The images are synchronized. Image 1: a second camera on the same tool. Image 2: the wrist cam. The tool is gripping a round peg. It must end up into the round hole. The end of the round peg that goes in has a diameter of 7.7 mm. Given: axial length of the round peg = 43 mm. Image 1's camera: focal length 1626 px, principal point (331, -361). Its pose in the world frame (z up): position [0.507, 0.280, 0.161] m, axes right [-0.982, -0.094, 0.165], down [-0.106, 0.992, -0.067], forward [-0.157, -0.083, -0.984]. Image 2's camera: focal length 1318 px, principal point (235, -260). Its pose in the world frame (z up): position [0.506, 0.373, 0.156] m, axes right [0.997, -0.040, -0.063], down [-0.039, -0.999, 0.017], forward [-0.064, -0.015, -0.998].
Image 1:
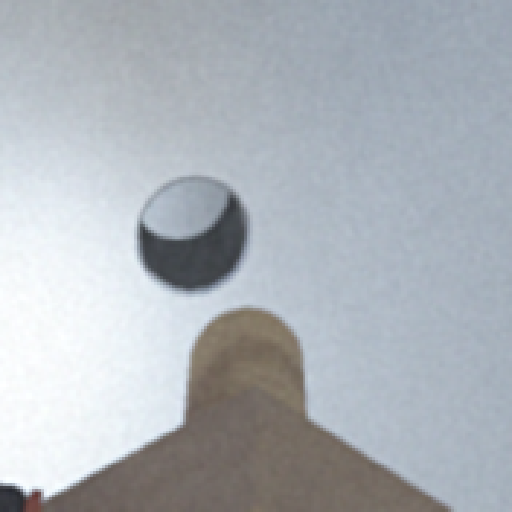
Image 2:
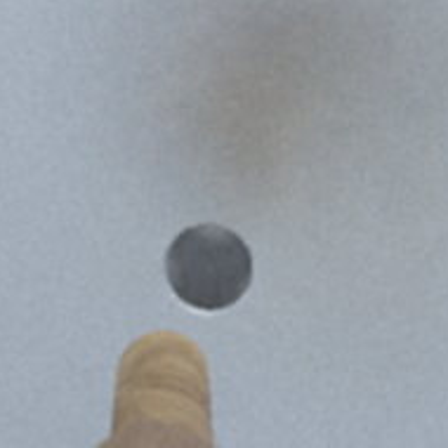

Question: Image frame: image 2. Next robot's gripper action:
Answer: Swing the round peg's tail end 6 degrees left and 4 degrees away from the camera, pivoting on its tip. Shift the round peg 2 mm right and 1 mm away from the camera. Then guide it straight in.
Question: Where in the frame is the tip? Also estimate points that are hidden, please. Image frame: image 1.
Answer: (246, 362)
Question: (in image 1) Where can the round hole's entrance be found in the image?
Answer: (193, 236)
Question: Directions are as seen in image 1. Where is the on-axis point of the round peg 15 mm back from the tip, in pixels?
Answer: (245, 468)
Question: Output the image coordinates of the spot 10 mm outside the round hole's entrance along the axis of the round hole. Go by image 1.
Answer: (204, 275)
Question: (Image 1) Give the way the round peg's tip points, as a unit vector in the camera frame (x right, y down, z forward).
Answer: [-0.05, 0.03, 1.00]
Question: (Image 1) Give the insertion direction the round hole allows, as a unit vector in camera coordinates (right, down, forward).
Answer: [-0.16, 0.07, 0.98]
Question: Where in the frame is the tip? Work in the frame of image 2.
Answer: (162, 374)
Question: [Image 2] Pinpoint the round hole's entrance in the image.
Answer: (208, 268)
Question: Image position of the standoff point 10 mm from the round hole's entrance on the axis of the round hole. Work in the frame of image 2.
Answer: (199, 313)
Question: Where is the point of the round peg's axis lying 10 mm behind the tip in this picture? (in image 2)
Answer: (161, 434)
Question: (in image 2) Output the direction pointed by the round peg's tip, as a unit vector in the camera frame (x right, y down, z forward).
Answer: [-0.05, 0.03, 1.00]
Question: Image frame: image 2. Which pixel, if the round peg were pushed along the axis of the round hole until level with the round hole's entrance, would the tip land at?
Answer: (190, 256)
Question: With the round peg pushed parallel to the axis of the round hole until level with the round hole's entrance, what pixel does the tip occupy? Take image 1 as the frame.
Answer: (213, 253)
